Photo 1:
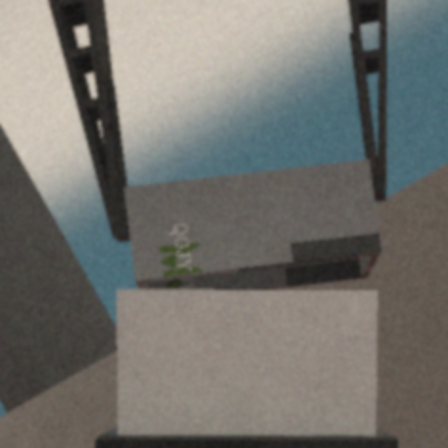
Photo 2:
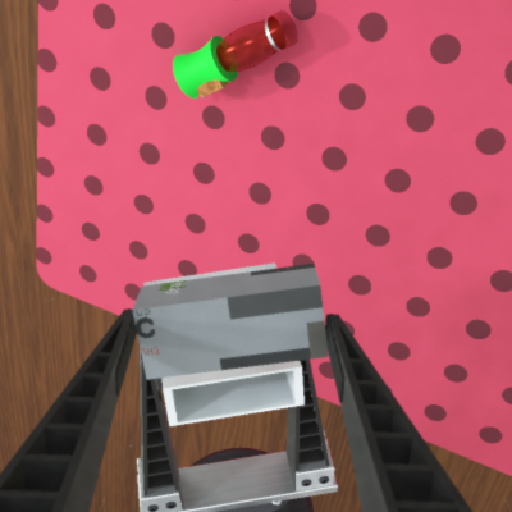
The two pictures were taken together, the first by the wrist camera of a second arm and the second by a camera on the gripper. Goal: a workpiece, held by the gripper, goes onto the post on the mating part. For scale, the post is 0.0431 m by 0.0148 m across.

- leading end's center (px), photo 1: (257, 280)
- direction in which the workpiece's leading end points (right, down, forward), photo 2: [0.03, -0.35, 0.94]
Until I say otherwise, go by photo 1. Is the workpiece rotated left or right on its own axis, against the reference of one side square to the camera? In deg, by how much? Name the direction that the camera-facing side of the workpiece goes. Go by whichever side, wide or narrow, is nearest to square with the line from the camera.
right, 3.8 degrees
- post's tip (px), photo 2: (234, 396)
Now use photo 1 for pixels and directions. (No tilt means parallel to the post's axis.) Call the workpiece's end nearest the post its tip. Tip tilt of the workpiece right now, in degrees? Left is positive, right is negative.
-7.4°
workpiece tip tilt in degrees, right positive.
7.4
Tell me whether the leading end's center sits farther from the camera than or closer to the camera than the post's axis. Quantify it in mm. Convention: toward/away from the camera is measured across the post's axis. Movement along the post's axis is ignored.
farther, 34.7 mm
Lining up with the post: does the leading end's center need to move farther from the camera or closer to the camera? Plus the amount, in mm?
closer, 34.7 mm
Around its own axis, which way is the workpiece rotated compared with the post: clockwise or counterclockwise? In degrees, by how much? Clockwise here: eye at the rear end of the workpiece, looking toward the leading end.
counterclockwise, 2.1 degrees
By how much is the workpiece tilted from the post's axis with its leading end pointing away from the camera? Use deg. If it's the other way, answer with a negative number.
-10.0
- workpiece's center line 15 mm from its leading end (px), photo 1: (248, 208)
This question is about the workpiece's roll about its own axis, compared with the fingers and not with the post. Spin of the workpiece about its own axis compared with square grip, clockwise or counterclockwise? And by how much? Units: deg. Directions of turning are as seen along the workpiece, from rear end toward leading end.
counterclockwise, 9.7 degrees
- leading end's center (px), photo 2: (232, 307)
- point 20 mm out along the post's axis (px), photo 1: (247, 175)
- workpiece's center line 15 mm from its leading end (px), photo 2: (231, 327)
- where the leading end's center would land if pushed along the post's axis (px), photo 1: (257, 303)
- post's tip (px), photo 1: (247, 292)
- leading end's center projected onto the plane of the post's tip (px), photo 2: (230, 299)
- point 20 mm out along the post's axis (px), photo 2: (244, 438)
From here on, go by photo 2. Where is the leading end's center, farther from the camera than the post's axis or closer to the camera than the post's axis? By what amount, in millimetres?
closer, 34.3 mm
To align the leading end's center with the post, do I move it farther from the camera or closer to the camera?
farther
